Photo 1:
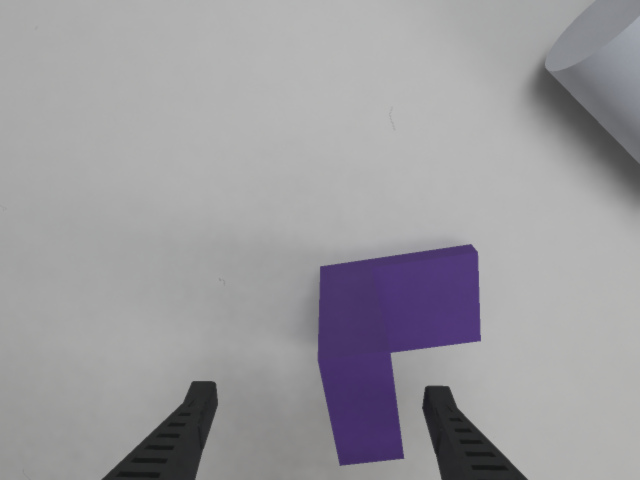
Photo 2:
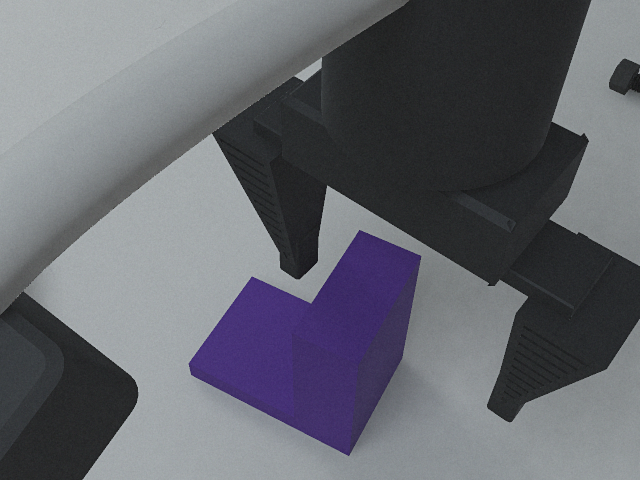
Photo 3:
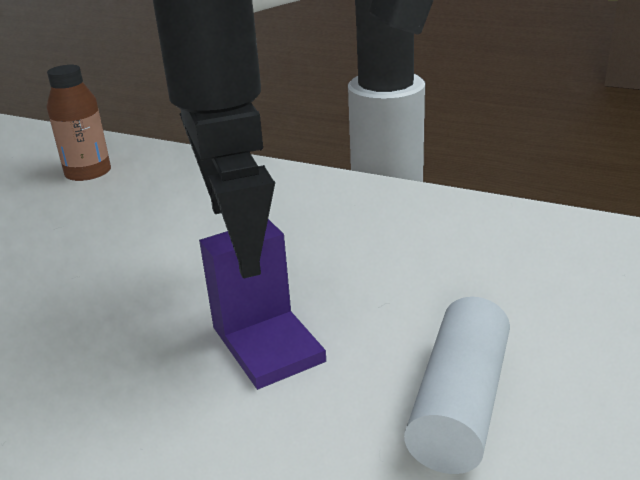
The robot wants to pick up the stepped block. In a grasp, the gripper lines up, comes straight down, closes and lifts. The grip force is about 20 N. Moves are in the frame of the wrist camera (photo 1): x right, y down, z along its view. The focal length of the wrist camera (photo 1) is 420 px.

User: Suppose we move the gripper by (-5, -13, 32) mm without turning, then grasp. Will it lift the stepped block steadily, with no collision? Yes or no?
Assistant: Yes
